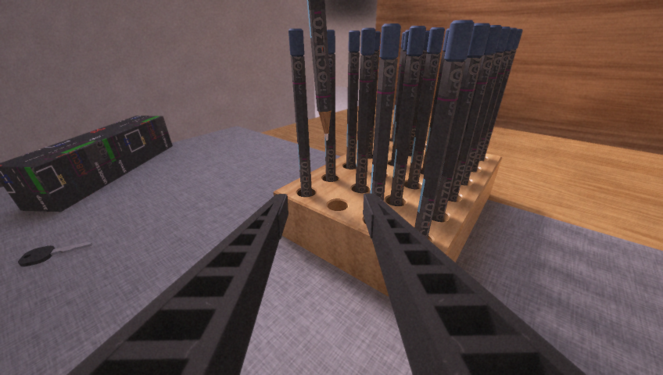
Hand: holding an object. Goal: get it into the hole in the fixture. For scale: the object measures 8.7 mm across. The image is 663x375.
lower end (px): (327, 140)
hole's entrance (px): (337, 204)
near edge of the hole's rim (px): (337, 210)
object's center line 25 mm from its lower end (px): (323, 96)
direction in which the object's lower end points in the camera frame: [0.07, 0.89, 0.45]
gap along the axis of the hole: 51.5 mm
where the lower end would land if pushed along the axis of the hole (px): (328, 211)
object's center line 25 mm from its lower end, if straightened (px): (326, 97)

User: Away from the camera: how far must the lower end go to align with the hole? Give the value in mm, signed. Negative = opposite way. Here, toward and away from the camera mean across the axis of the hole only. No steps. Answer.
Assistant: +8.6

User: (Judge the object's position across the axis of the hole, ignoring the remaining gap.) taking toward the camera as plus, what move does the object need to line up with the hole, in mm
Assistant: -8.6 mm

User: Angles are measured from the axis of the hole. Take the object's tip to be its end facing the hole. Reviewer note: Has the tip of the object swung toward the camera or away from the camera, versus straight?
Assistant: The tip has swung 3° toward the camera.

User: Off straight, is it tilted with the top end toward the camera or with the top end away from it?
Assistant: Top away

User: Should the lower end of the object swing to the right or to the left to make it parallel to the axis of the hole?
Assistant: left
